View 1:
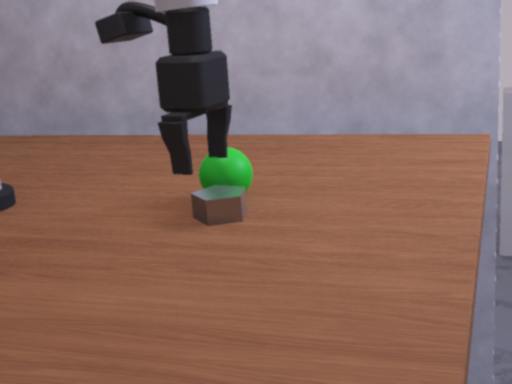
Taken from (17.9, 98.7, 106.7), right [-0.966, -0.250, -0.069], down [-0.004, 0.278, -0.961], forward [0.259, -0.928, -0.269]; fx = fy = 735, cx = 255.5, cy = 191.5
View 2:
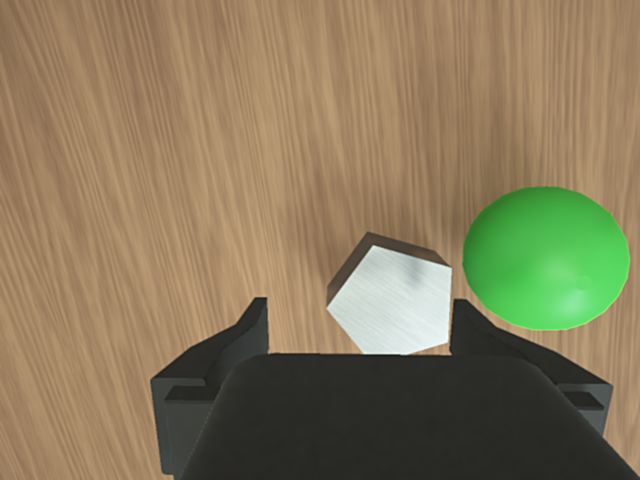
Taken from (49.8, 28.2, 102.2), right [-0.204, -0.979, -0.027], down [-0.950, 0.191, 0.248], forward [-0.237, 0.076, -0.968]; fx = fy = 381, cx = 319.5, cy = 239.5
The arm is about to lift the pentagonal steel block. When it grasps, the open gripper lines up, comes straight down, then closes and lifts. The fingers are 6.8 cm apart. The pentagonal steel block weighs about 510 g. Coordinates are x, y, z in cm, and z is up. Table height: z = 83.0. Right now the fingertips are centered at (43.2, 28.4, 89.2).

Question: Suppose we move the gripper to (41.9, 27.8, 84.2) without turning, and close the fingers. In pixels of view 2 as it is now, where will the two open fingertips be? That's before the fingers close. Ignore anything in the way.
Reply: (301, 298) and (436, 300)

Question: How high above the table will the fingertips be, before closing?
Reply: 1.2 cm

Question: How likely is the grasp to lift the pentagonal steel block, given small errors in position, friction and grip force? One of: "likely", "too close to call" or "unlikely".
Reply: too close to call
